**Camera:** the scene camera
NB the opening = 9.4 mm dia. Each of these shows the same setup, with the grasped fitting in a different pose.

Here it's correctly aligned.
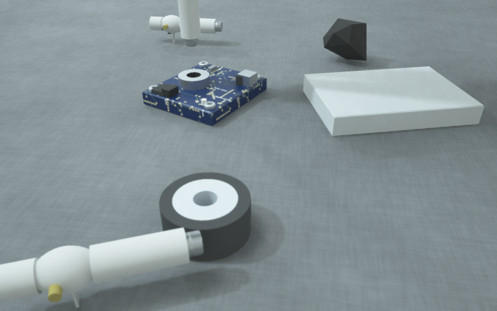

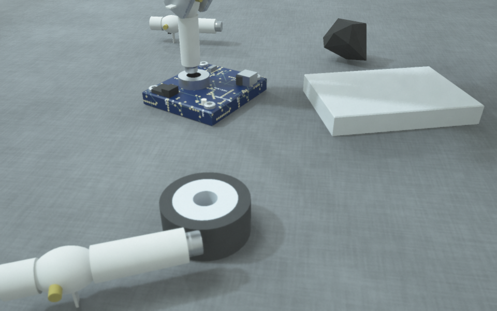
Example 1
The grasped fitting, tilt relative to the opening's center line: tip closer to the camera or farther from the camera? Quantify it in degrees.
Farther, 3°
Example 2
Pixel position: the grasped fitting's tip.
[191, 70]
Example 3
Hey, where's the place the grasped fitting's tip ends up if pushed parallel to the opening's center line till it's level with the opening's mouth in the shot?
[191, 75]

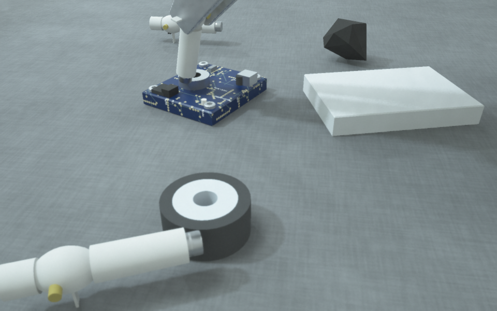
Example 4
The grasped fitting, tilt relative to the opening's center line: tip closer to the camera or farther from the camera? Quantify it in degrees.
Farther, 10°
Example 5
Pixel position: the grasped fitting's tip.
[185, 80]
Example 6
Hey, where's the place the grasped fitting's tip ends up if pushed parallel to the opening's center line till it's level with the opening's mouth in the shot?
[185, 81]

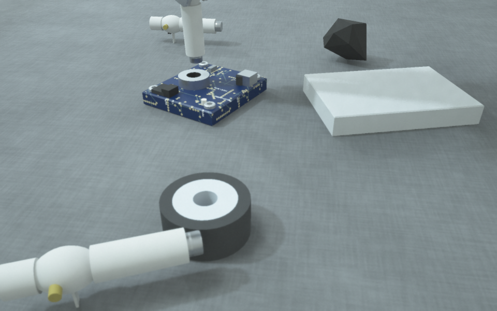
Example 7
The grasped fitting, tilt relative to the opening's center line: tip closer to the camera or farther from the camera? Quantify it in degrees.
Farther, 2°
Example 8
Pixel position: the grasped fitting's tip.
[196, 61]
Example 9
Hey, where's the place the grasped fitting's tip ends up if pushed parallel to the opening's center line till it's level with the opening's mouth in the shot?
[197, 74]

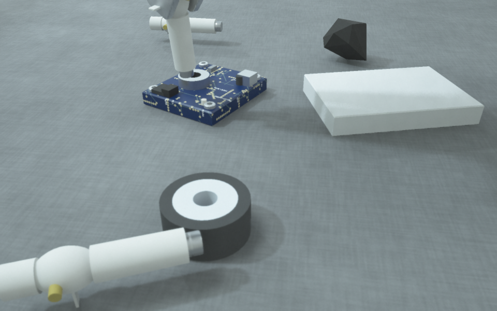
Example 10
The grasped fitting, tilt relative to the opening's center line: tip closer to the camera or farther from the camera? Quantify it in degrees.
Farther, 6°
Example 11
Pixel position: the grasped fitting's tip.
[186, 74]
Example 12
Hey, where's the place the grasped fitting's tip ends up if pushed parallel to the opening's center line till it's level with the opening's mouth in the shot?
[188, 92]

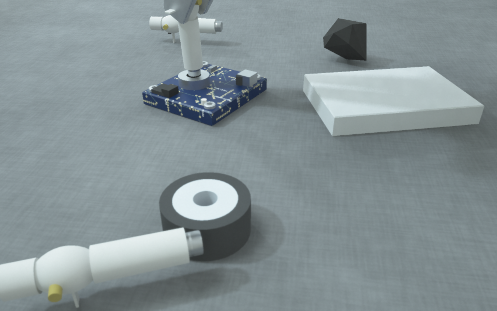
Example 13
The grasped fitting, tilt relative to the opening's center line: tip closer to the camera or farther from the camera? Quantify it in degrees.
Farther, 3°
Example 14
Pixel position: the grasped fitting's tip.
[194, 73]
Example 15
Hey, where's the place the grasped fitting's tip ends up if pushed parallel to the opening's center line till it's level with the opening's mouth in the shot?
[194, 76]

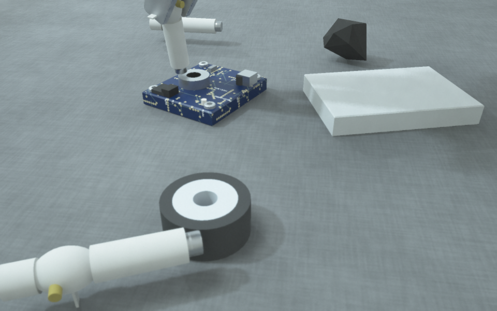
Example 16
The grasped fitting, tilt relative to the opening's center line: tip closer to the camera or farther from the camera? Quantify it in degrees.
Farther, 11°
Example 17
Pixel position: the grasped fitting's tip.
[181, 70]
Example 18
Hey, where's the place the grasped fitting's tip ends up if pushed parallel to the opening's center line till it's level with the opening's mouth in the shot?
[181, 73]

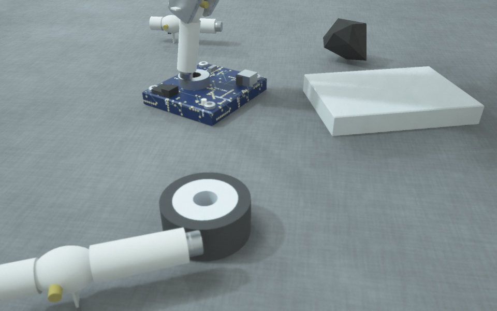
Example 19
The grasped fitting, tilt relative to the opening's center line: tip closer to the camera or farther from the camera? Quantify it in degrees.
0°
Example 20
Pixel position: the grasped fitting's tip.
[186, 77]
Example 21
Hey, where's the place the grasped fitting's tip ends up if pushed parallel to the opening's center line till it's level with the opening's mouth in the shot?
[186, 78]
